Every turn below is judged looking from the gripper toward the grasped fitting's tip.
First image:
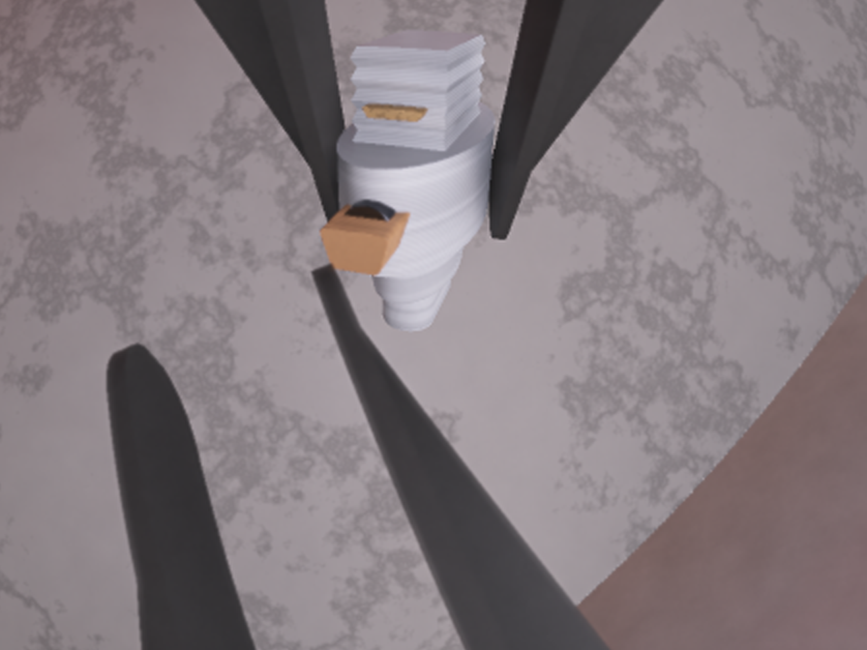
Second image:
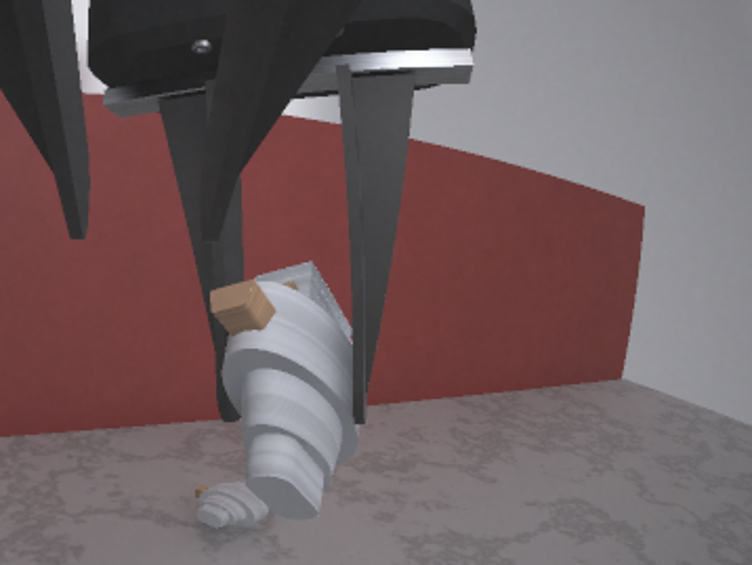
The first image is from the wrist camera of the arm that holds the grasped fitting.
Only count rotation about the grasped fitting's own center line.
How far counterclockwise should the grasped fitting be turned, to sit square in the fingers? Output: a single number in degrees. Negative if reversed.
17

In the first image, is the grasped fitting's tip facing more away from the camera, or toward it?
Away

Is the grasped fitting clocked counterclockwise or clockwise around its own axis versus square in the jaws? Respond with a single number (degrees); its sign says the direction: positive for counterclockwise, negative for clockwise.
-17
